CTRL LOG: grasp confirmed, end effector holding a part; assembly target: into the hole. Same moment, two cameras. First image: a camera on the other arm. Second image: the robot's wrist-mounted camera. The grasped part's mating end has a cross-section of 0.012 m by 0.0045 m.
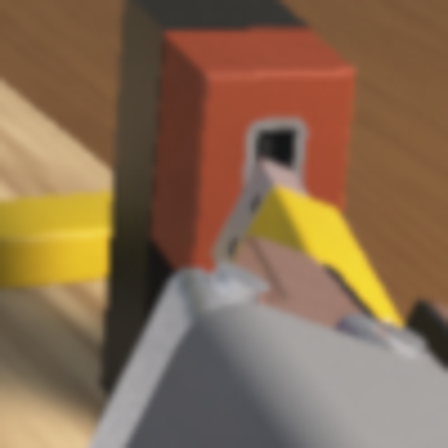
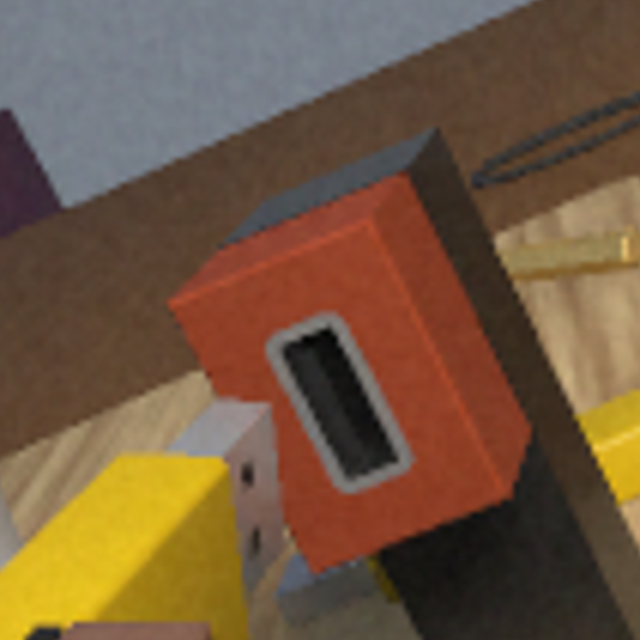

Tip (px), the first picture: (252, 212)
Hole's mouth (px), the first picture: (272, 180)
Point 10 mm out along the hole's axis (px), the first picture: (302, 213)
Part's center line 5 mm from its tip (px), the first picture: (261, 230)
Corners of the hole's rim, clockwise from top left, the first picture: (257, 129), (297, 127), (288, 230), (248, 232)
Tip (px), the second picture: (251, 473)
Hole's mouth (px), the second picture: (339, 404)
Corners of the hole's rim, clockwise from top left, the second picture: (277, 347), (331, 324), (401, 460), (347, 481)
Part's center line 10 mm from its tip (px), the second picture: (197, 535)
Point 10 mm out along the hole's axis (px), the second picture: (311, 451)
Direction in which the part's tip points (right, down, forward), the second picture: [0.12, -0.35, 0.93]
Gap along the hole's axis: 8.9 mm
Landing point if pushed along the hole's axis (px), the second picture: (279, 430)
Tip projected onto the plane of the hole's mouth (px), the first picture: (227, 183)
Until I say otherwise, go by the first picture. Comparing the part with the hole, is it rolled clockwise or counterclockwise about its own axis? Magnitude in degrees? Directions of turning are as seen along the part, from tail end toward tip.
22° clockwise
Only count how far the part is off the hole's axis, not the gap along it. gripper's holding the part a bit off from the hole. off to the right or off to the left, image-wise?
to the left
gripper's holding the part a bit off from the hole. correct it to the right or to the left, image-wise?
to the right
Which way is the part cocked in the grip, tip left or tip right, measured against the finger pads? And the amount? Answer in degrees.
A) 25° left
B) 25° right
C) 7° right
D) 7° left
C
